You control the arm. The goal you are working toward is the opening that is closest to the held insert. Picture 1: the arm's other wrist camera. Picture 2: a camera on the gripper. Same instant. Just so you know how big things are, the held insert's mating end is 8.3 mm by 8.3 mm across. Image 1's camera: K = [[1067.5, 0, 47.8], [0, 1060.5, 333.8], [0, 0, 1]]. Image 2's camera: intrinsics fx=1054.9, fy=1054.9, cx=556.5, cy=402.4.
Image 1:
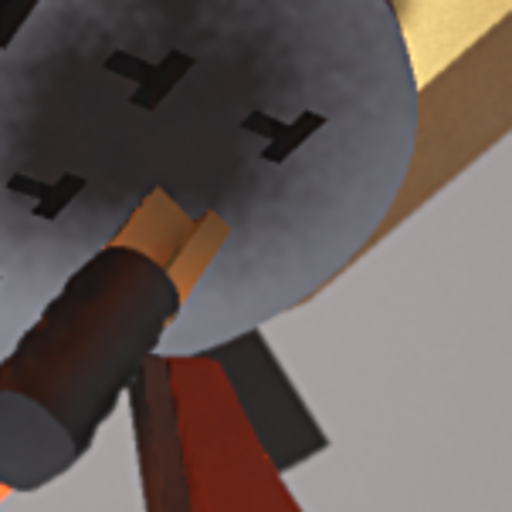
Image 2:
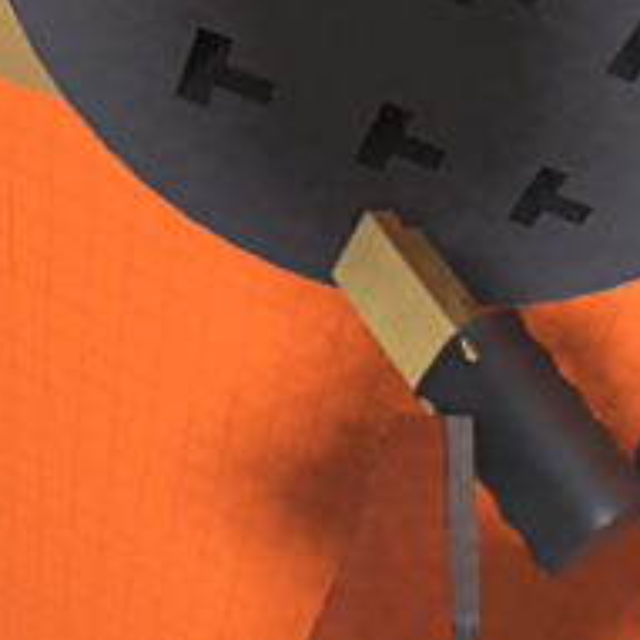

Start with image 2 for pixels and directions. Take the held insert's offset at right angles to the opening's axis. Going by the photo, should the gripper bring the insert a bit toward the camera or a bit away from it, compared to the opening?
A bit away from the camera, 3 mm.
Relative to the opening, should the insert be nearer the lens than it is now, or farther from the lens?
Farther
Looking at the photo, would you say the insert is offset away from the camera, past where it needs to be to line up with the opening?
No
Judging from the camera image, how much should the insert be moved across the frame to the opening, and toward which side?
3 mm toward the right
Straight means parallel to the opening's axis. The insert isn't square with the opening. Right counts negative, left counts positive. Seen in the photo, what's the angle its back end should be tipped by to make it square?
31°
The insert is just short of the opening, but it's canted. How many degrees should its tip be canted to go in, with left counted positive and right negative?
-31°
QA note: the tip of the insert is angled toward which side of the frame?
Left
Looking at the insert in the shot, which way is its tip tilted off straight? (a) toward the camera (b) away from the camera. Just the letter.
a
